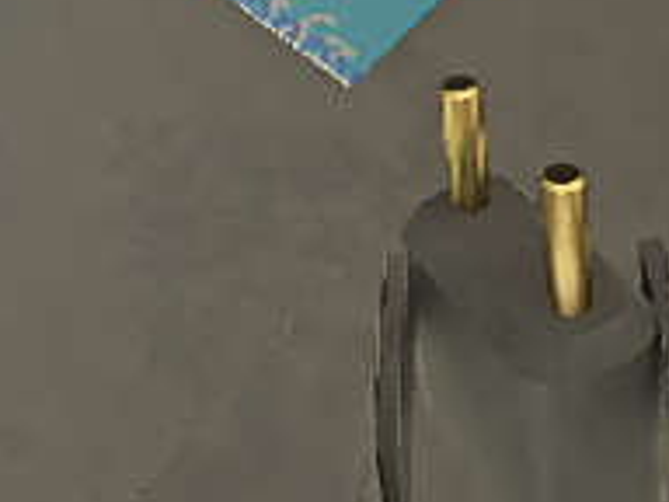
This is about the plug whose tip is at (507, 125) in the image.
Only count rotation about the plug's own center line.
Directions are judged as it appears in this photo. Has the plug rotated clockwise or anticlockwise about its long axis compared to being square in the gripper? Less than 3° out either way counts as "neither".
anticlockwise
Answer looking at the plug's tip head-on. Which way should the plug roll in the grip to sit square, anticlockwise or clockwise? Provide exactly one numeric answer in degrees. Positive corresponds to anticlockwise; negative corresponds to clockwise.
-29
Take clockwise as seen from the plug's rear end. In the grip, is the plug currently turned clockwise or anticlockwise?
clockwise
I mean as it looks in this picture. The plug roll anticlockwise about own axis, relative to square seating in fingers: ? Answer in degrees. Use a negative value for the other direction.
29
